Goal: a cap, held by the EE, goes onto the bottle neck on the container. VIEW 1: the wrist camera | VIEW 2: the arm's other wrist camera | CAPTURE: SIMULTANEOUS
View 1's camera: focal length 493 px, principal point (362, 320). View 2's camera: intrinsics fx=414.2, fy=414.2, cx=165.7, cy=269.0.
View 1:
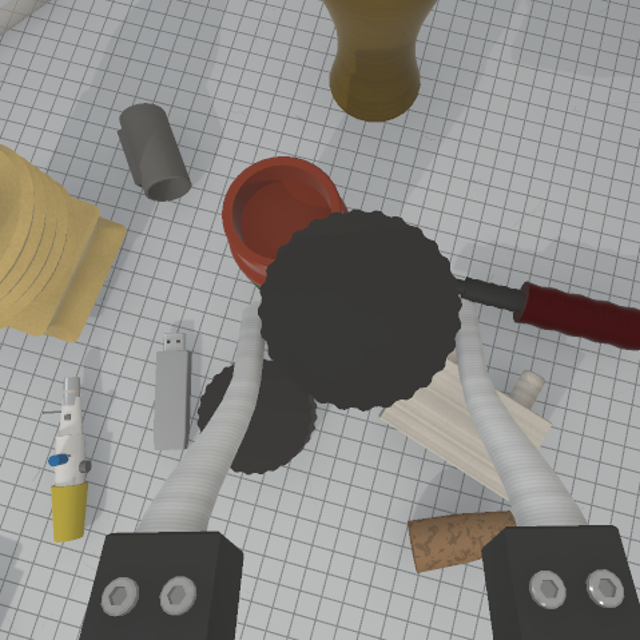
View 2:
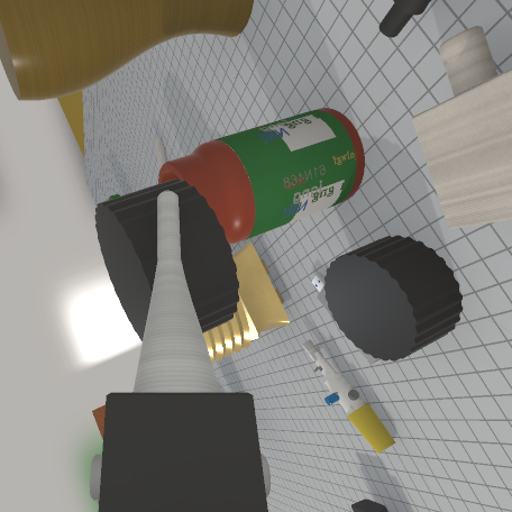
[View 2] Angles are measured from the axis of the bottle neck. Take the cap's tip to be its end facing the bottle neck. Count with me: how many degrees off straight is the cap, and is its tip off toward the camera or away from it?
2 degrees, away from the camera.
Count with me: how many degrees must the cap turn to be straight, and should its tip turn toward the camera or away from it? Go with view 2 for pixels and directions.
2 degrees, toward the camera.
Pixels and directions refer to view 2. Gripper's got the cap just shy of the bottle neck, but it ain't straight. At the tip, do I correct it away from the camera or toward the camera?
Toward
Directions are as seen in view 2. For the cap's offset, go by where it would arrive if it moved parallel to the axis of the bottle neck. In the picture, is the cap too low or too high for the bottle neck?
It's too low in the picture.
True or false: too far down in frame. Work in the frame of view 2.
True
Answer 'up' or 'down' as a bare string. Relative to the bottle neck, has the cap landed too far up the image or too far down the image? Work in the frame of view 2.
down
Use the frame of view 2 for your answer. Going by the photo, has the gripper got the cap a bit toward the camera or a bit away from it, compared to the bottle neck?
A bit toward the camera, 35.0 mm.
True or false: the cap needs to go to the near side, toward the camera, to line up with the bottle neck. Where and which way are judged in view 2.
False
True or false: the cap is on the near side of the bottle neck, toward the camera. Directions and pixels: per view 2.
True
